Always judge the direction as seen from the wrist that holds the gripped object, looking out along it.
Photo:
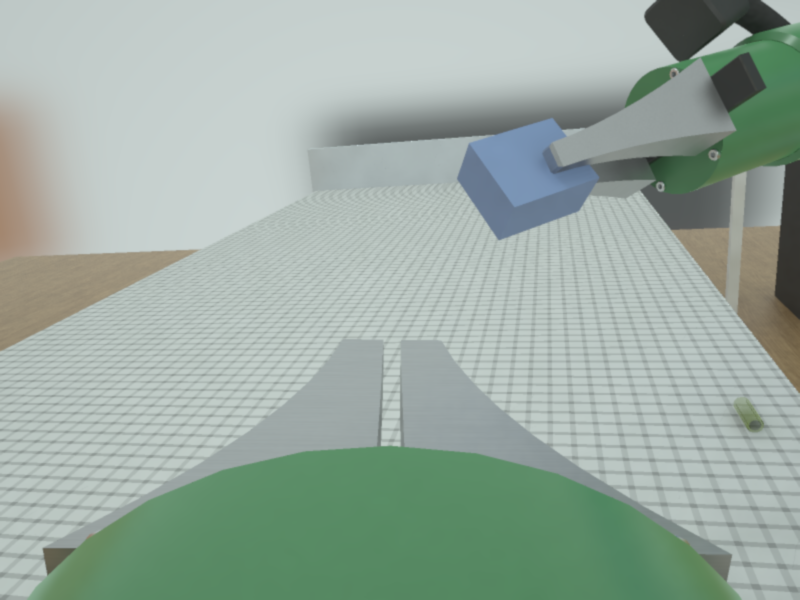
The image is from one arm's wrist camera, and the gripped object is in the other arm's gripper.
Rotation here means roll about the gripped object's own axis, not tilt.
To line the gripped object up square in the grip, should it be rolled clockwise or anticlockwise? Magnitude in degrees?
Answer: anticlockwise, 18°

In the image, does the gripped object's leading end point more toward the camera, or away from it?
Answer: toward

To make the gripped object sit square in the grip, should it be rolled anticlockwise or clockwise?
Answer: anticlockwise
